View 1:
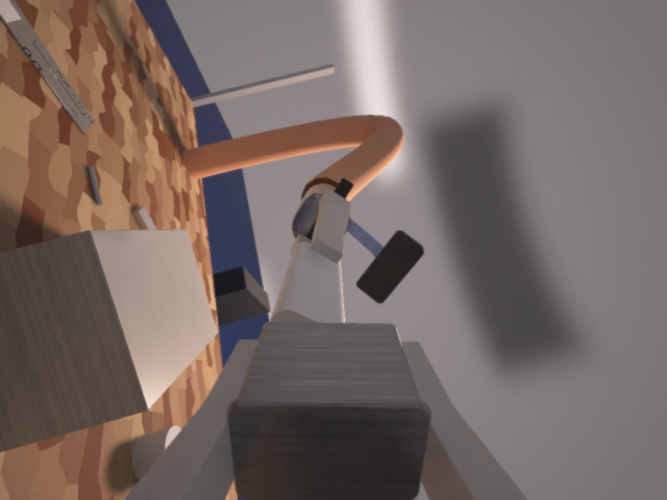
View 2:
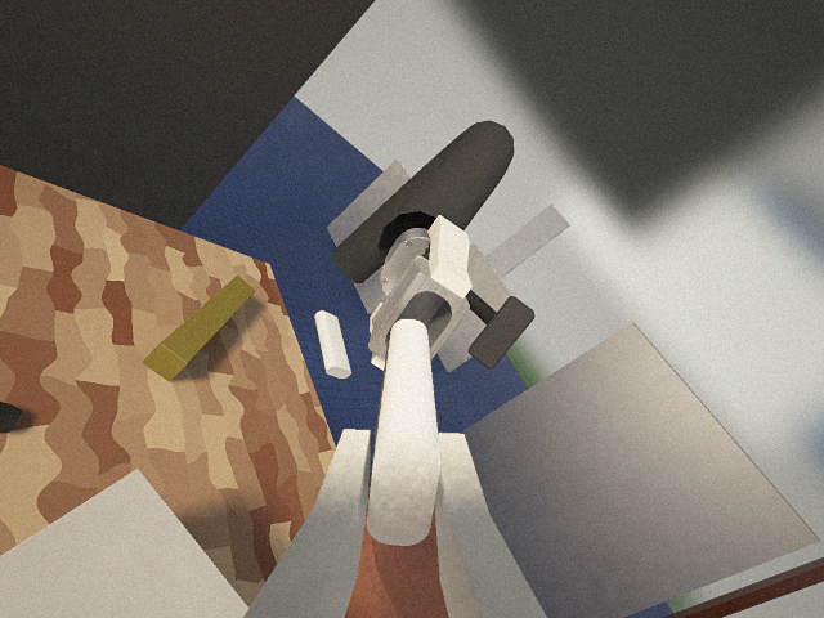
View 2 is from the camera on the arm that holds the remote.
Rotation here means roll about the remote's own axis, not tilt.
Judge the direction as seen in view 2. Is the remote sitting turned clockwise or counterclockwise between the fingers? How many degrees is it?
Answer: clockwise, 4°
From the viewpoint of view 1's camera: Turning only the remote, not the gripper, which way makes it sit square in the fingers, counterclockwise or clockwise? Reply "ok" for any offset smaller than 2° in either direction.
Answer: clockwise
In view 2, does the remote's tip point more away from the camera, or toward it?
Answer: away
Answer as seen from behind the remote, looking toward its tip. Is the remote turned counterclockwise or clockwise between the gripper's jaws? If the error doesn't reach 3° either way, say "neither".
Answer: clockwise
